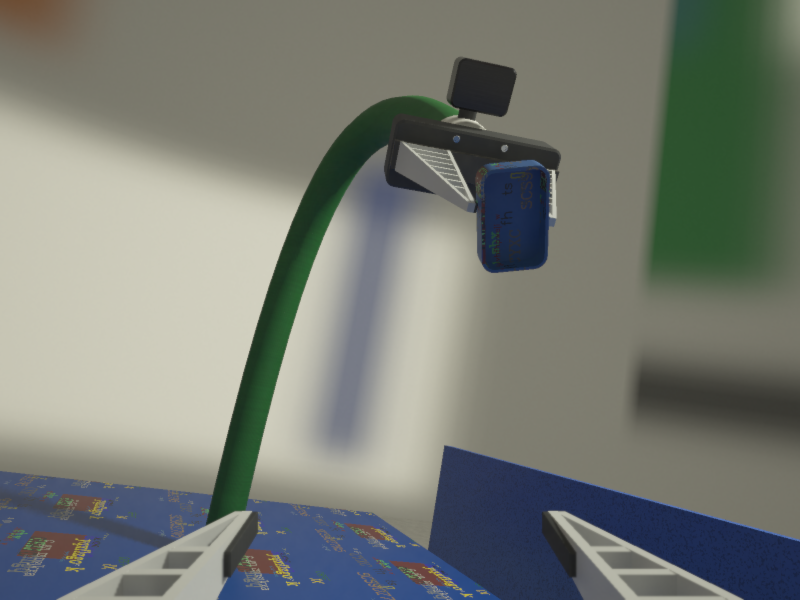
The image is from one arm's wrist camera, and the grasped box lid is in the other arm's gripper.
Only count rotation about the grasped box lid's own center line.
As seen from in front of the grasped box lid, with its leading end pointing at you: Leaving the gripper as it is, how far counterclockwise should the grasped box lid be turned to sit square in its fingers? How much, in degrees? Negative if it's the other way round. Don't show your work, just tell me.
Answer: -16
